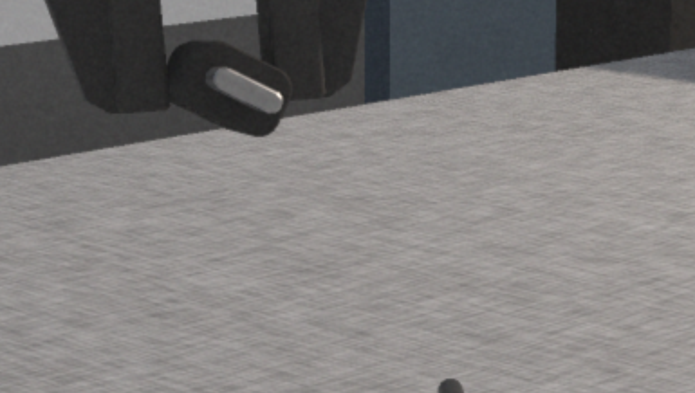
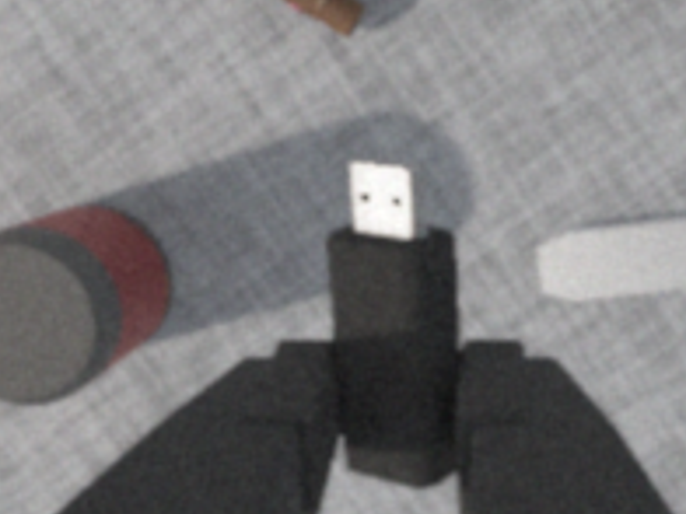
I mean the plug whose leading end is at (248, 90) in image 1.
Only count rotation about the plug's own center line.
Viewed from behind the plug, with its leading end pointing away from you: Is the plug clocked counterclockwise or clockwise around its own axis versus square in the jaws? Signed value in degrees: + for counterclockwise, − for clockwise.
30.2
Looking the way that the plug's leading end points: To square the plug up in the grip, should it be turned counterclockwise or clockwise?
Clockwise
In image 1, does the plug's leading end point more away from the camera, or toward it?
Toward
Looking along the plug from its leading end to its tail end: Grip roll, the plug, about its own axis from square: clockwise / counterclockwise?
Clockwise
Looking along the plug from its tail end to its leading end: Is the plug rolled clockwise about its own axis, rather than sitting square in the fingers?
No
